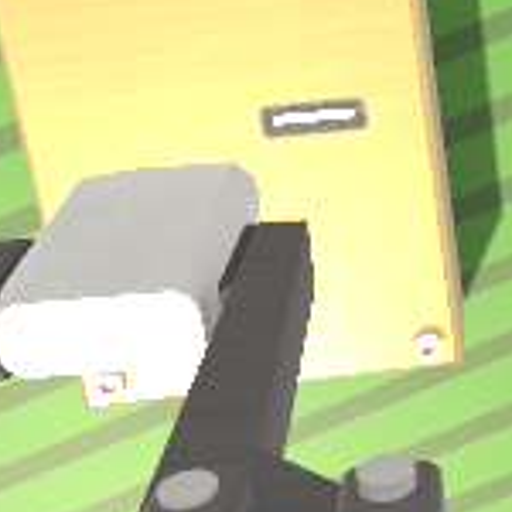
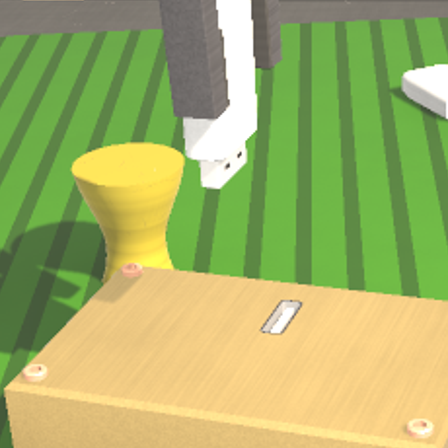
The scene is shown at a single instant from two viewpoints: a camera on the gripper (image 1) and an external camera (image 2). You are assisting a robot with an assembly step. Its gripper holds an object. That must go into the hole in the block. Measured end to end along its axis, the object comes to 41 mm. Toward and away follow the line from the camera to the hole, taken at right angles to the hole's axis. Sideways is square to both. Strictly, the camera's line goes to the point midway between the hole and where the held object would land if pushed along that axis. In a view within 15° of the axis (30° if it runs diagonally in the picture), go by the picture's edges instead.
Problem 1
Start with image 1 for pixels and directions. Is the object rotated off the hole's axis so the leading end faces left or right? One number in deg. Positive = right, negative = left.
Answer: 0.0
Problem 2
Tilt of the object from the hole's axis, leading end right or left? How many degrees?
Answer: 0.0 degrees
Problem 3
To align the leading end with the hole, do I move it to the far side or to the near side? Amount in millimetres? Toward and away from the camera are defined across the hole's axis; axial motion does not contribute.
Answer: 0.7 mm to the far side
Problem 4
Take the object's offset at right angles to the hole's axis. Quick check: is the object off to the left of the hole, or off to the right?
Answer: It's off to the left.
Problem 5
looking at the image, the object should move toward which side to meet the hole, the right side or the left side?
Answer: the right side
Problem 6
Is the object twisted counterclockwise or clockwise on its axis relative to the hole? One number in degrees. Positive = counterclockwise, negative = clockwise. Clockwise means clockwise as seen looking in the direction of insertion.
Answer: -2.0
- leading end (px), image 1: [179, 180]
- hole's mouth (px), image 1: [314, 118]
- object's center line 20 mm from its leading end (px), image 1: [146, 245]
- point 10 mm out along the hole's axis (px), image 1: [307, 139]
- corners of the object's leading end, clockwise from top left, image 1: [113, 168], [239, 159], [244, 192], [119, 201]
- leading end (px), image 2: [224, 174]
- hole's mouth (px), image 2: [281, 316]
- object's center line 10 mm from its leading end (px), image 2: [221, 131]
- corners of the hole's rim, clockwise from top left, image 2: [283, 300], [301, 302], [280, 333], [261, 331]
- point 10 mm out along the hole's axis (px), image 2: [280, 279]
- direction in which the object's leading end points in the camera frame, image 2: [0.06, 0.86, 0.50]
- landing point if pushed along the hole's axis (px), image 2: [235, 336]
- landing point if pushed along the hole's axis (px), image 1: [230, 82]
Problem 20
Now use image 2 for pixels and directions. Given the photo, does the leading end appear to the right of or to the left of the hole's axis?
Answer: left
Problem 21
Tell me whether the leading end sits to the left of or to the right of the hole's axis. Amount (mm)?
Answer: 11.4 mm left
